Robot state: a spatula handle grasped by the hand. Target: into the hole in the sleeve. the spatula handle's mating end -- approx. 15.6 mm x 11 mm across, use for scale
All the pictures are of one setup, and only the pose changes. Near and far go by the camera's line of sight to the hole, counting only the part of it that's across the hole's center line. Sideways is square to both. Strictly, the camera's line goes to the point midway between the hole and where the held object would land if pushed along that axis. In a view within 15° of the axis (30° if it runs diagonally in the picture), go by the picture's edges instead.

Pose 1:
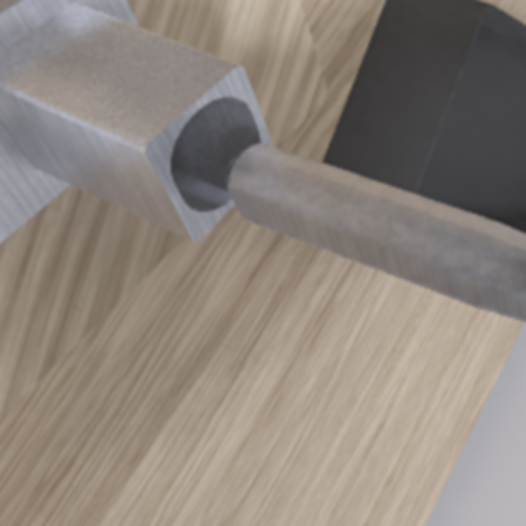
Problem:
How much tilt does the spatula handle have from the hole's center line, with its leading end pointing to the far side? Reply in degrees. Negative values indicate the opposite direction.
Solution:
6
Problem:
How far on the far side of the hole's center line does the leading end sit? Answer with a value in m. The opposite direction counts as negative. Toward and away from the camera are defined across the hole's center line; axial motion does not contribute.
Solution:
0.004
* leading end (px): (241, 176)
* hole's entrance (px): (218, 154)

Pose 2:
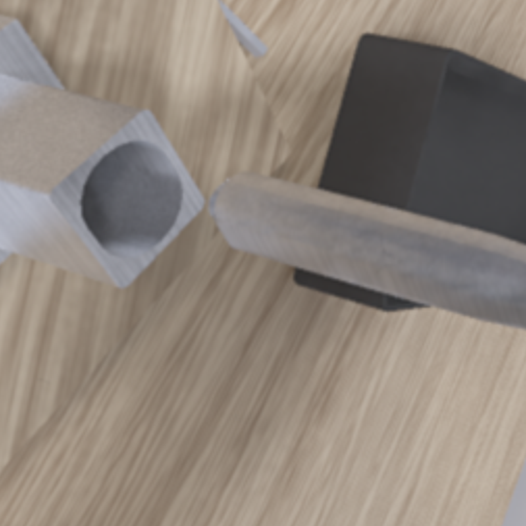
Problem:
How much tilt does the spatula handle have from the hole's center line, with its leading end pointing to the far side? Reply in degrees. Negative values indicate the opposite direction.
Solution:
0
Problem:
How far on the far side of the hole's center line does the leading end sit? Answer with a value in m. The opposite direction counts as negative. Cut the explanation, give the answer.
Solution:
0.002
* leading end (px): (226, 206)
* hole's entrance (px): (134, 199)

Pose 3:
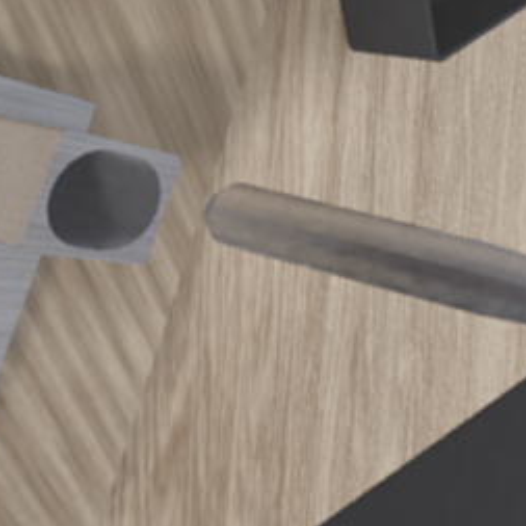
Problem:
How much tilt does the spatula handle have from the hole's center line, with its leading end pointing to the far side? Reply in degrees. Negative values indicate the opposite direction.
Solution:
-3
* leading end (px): (223, 211)
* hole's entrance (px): (107, 200)

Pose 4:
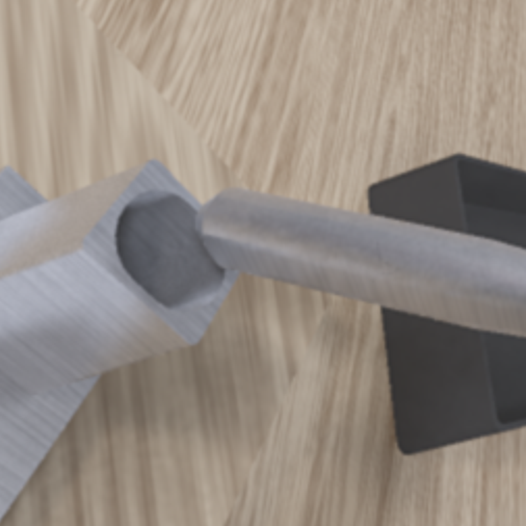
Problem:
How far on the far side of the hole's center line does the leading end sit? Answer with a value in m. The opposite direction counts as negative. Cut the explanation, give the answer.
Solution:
0.002
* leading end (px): (212, 223)
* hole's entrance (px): (173, 250)

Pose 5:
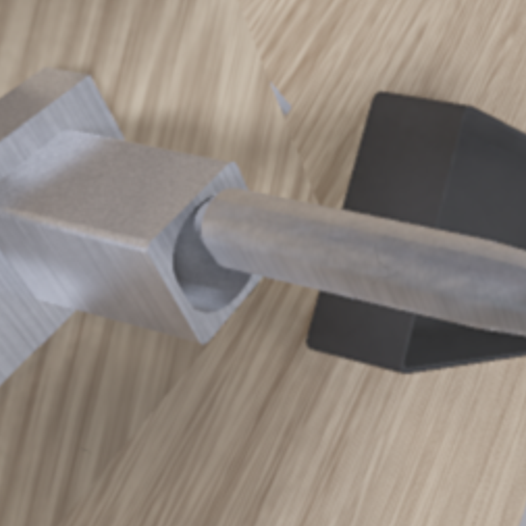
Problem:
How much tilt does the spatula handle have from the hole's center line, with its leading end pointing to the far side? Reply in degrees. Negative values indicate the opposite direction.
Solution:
0
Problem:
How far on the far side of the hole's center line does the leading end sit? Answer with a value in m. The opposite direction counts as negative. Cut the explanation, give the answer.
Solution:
-0.007
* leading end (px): (212, 223)
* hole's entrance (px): (218, 252)

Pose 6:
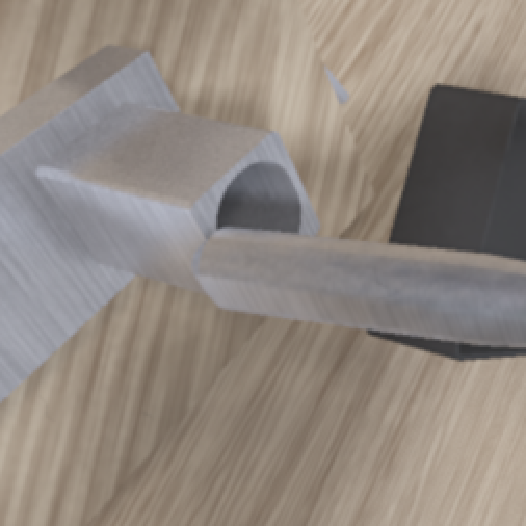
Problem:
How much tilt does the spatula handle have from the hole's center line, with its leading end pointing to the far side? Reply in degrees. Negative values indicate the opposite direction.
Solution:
-3
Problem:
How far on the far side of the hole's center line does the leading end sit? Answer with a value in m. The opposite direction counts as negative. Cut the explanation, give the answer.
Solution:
-0.009
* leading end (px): (209, 266)
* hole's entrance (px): (261, 218)
